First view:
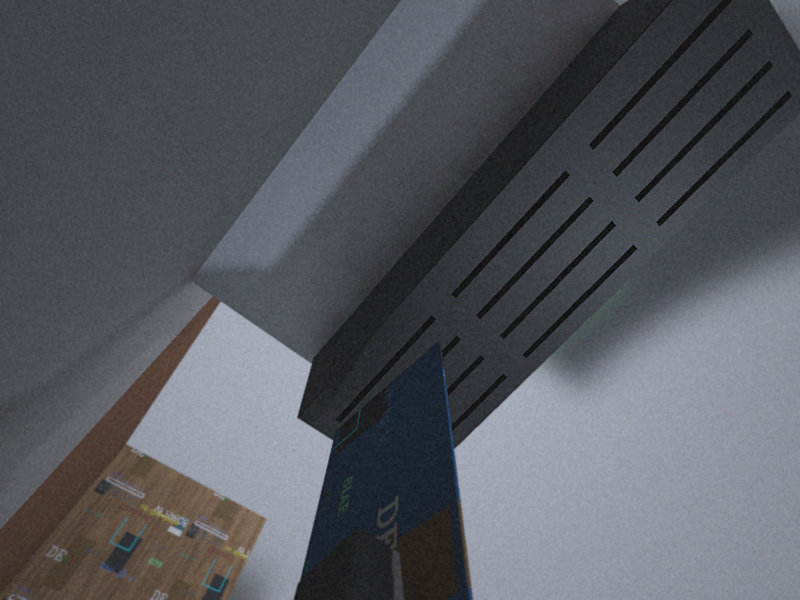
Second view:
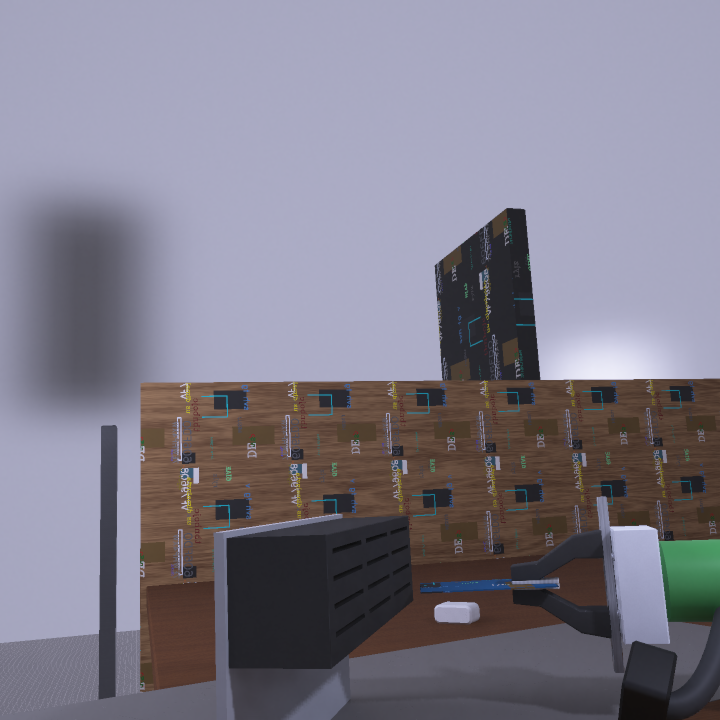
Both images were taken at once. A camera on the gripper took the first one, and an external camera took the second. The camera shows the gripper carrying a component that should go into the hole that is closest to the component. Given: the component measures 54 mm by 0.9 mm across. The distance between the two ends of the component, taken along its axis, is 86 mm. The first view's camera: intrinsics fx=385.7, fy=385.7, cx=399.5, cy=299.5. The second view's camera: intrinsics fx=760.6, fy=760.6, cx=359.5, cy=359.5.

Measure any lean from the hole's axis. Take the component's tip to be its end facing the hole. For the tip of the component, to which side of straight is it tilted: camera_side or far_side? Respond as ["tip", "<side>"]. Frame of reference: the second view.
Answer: ["tip", "camera_side"]

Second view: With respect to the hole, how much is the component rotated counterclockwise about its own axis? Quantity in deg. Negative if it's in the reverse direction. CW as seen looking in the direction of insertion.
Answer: -1.0

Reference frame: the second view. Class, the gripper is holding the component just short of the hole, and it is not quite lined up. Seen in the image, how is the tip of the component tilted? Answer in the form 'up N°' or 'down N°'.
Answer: down 1.7°
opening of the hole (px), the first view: [384, 371]
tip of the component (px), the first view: [384, 389]
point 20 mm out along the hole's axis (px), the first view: [387, 401]
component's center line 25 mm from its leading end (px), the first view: [379, 446]
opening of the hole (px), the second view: [402, 588]
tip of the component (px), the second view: [420, 588]
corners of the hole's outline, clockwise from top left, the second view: [393, 592], [410, 581], [410, 585], [394, 596]
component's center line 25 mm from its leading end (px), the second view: [457, 586]
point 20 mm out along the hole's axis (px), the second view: [432, 588]
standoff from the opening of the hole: 12 mm
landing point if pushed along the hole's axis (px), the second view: [402, 588]
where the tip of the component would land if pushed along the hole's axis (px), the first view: [382, 372]

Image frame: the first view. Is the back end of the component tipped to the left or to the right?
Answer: left

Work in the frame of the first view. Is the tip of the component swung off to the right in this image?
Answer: Yes.
